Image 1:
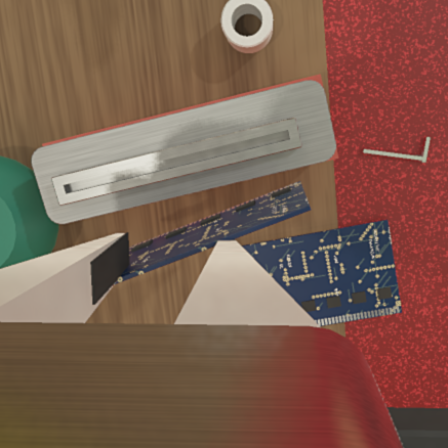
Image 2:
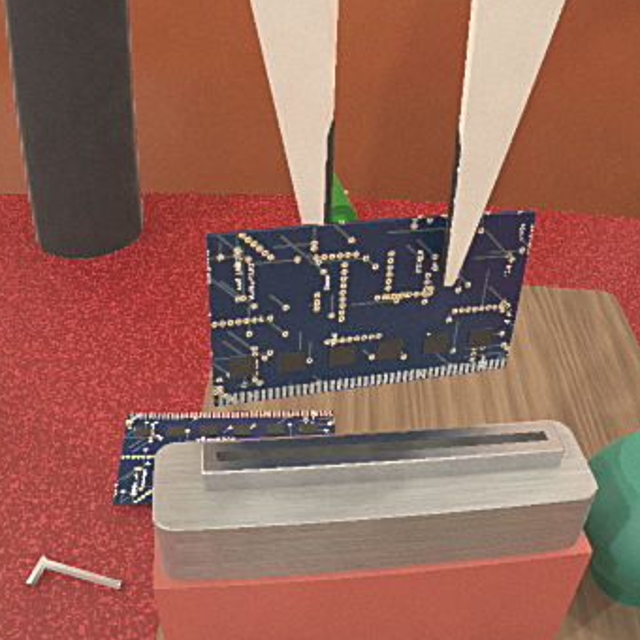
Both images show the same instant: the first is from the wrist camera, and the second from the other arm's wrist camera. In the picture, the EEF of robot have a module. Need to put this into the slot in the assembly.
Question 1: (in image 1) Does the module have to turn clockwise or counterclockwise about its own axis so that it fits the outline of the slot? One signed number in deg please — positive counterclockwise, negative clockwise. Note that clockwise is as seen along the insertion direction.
-8
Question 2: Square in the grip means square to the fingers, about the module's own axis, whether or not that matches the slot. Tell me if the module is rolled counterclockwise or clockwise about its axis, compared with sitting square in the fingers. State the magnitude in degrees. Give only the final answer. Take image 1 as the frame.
Counterclockwise, 22°
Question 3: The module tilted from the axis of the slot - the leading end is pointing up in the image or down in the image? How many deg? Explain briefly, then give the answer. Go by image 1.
Leading end at (195, 223)
50 mm back along its center line: (174, 257)
If it were straight, that would be at (174, 253)
The difference has a component of 3.7 px down in the image
At about 3.14 px/mm, that's 3.7 / 3.14 = 1.2 mm
Its rear end leans asin(1.2 / 50) = 1° that way, so its leading end points up in the image
So: Up, 1°
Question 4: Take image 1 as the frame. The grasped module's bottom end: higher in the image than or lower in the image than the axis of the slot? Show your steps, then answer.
Leading end at (195, 223), slot at (174, 162)
Gap along the axis ≈ 0.9 mm
Pushed straight in, it lands at (195, 223)
Its miss has a component of 60.4 px down in the image
Scale that way ≈ 2.51 px/mm
Offset = 60.4 / 2.51 = 24.1 mm
So: Lower
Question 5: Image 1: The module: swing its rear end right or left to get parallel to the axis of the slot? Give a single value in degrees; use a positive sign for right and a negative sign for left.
0
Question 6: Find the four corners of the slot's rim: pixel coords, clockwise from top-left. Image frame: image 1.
(63, 184), (287, 129), (289, 139), (66, 194)
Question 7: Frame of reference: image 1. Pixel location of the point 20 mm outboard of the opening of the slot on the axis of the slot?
(165, 167)
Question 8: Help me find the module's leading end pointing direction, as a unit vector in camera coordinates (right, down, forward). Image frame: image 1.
[0.04, -0.20, 0.98]
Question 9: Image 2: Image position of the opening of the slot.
(388, 446)
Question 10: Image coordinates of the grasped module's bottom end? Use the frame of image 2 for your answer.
(366, 385)
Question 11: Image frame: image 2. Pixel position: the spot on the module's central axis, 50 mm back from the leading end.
(380, 230)
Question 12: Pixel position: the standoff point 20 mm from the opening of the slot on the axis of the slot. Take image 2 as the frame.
(394, 389)
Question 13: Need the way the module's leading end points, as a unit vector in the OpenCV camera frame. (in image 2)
[-0.04, 0.80, 0.60]
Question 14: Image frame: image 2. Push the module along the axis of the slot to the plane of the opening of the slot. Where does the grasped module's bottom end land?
(366, 387)
